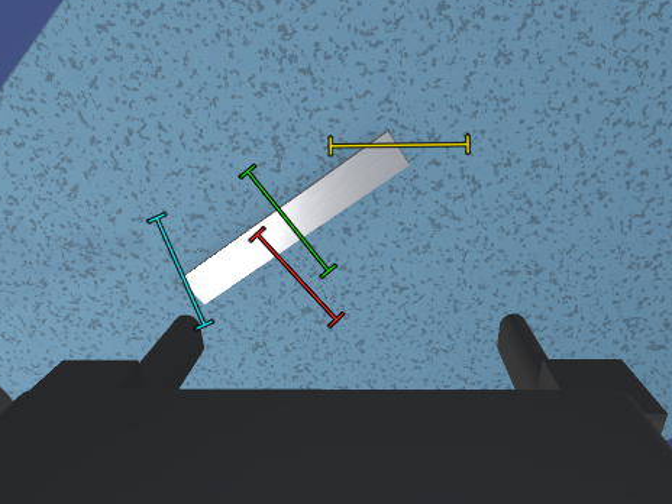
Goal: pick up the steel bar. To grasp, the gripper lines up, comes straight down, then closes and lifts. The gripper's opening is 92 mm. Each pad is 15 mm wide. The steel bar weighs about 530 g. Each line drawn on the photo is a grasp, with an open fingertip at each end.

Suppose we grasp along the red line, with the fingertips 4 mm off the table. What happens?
A finger hits the steel bar on the way in.
